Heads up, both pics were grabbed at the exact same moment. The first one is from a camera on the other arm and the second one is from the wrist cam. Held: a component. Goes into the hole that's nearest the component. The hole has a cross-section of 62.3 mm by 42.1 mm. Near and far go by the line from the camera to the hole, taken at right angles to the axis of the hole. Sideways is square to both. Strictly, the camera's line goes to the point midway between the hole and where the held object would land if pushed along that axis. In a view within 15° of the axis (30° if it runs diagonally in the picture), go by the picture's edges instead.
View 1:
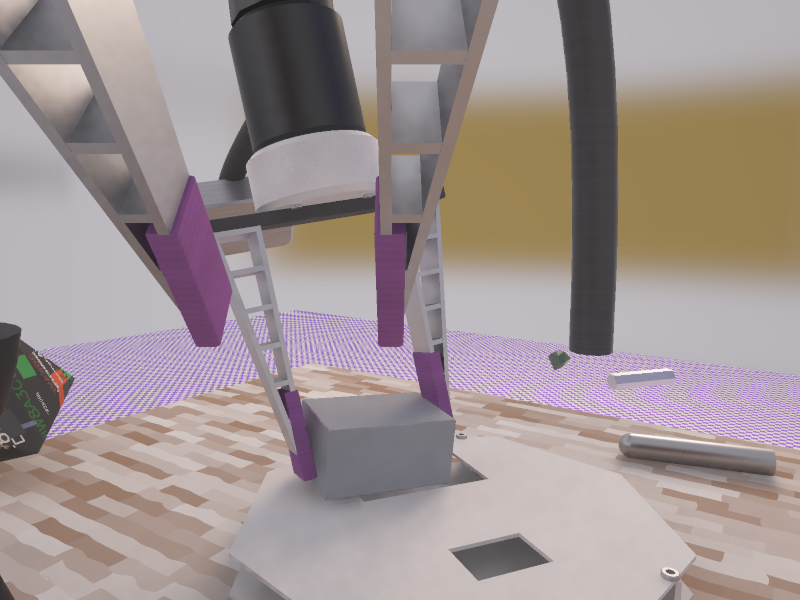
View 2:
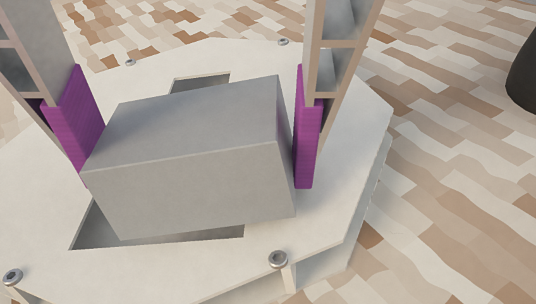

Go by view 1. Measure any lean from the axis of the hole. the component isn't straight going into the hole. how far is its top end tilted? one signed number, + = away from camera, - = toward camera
-2°
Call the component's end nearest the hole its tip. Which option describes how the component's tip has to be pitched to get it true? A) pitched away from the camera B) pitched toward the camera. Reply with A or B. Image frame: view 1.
B
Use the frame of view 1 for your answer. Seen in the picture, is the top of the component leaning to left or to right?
right
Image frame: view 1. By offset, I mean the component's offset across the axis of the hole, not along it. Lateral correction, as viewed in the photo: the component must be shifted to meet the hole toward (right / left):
Right
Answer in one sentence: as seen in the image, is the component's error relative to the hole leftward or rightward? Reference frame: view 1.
Its error is leftward.
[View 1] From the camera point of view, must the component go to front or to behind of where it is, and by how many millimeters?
To behind, 7 mm
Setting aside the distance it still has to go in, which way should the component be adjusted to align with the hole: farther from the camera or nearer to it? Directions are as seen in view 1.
Farther
